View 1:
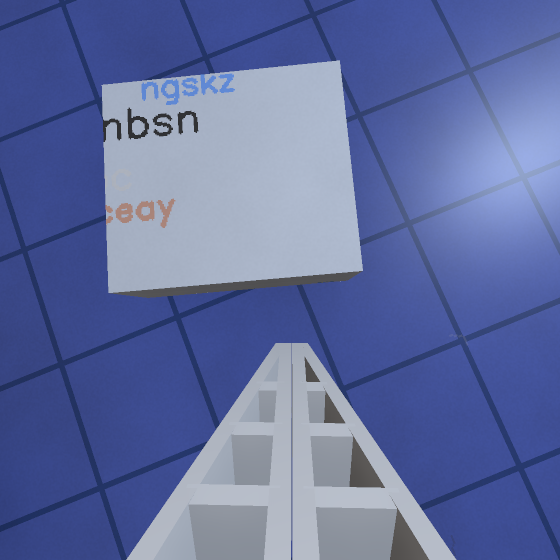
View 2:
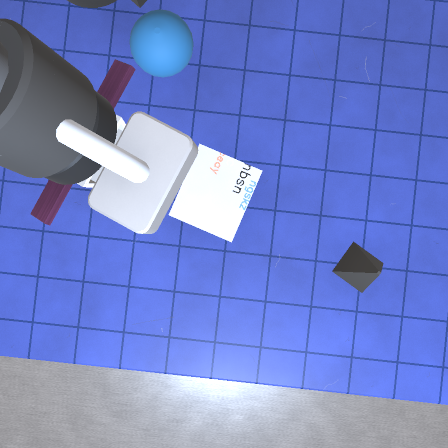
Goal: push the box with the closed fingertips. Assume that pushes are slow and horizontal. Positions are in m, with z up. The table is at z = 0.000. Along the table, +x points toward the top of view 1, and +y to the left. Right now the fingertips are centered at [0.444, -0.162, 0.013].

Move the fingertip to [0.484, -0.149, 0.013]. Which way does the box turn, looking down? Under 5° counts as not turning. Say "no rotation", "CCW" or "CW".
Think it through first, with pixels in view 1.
The push goes from [291, 368] to [247, 225].
In view 1, it goes mostly up.
The center of mass is at [234, 190].
The push's line passes through the center of mass.
Pushing up, through the center of mass, slides it with almost no turn.
Answer: no rotation
